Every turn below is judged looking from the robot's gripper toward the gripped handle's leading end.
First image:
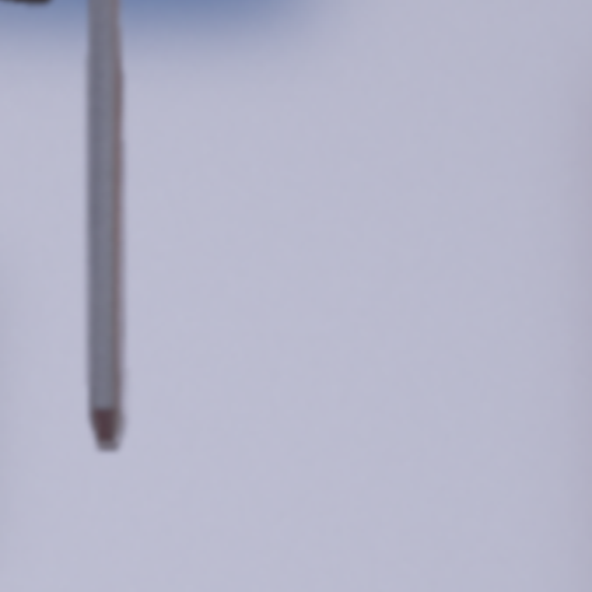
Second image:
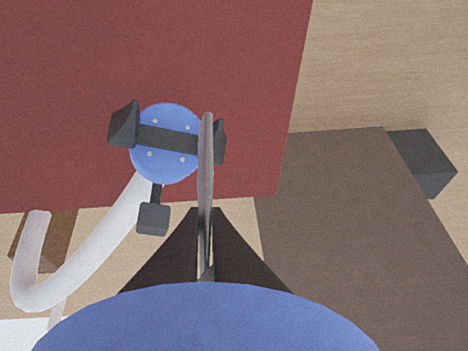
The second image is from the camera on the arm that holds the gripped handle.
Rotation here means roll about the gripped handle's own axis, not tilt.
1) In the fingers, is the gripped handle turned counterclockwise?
No

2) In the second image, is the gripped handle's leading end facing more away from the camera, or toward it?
Away

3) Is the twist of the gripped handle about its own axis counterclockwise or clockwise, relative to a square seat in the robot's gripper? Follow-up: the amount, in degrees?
Clockwise, 21 deg
